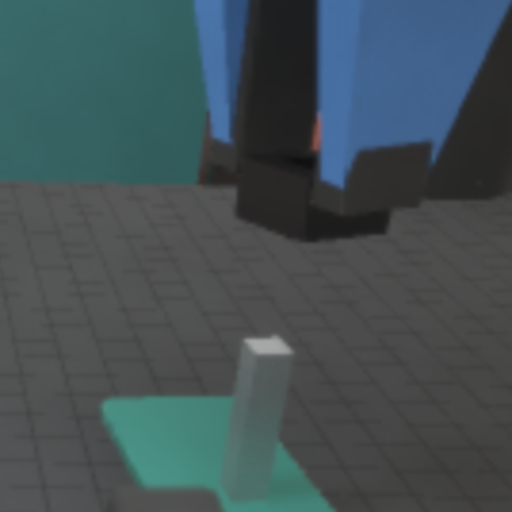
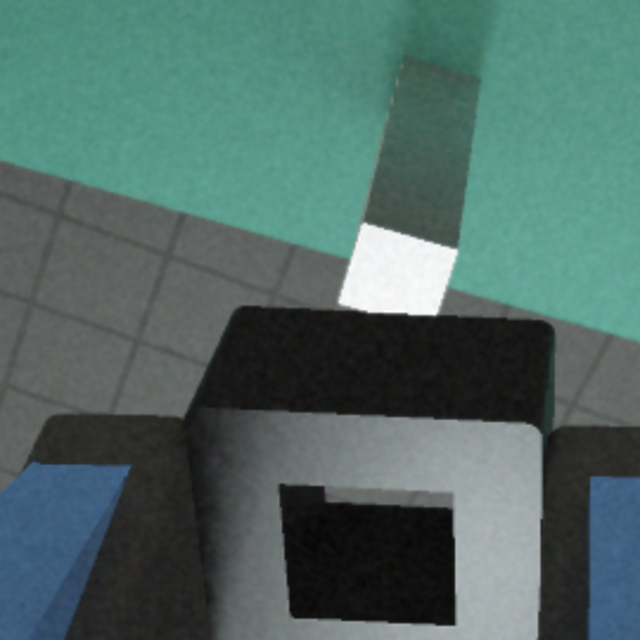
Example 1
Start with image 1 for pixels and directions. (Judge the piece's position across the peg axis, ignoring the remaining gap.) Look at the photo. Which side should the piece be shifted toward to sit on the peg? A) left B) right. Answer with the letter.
A

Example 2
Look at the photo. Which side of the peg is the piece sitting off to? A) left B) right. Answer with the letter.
B

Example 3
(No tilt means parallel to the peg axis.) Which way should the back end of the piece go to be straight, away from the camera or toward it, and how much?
Toward the camera, 3 degrees.
